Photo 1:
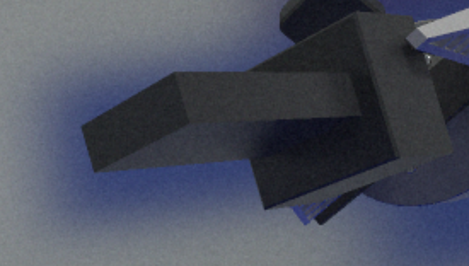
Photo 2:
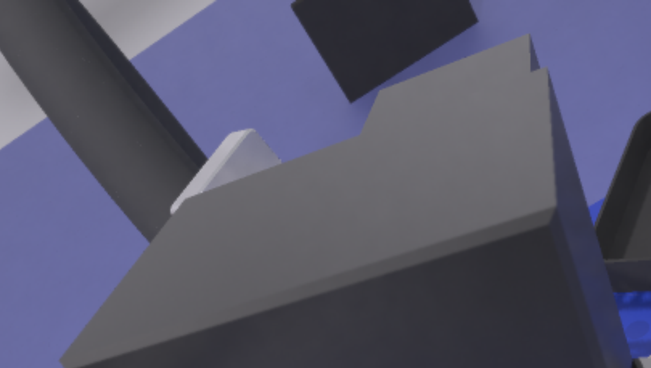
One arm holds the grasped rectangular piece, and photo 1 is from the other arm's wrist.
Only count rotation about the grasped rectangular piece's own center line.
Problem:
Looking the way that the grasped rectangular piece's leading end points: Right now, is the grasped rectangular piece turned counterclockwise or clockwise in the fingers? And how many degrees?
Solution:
Counterclockwise, 22°
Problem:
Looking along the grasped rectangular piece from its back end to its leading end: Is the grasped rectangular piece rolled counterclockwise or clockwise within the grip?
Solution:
Counterclockwise
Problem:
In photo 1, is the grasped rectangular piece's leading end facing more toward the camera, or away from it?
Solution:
Toward
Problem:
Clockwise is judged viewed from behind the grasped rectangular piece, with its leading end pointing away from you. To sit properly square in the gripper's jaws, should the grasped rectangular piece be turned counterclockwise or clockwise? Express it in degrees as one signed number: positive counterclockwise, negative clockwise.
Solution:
-22
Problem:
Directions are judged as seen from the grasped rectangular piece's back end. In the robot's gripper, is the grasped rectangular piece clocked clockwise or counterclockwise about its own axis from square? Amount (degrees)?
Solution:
Counterclockwise, 22°
